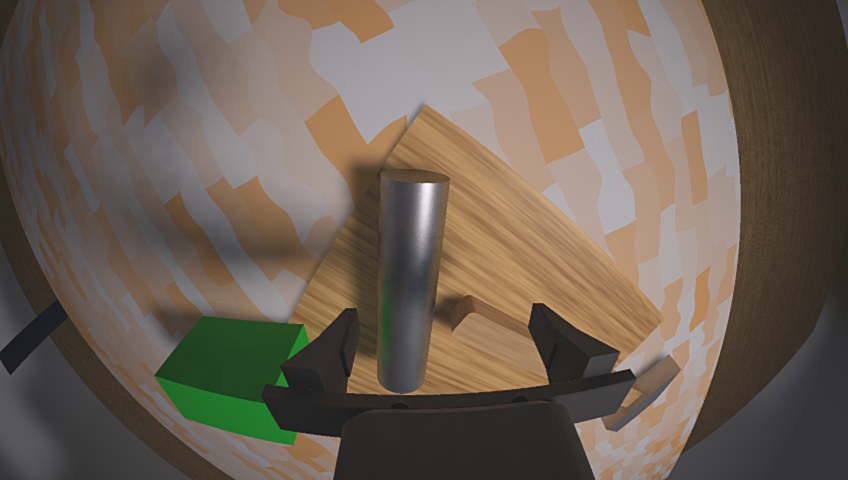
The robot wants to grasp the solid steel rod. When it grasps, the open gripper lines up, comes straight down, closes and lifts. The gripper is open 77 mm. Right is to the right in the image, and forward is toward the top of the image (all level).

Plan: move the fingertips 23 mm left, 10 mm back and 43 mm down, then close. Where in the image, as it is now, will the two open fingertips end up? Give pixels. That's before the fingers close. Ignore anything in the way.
(334, 287) and (466, 286)

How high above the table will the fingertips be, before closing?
7 mm

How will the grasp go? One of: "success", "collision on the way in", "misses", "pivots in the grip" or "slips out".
success

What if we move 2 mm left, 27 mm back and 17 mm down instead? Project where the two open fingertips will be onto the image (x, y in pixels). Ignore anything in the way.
(365, 340) and (508, 336)

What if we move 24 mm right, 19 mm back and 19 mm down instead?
(414, 327) and (553, 319)

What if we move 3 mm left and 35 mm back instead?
(362, 372) and (512, 367)

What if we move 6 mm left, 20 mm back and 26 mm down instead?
(359, 319) and (499, 316)
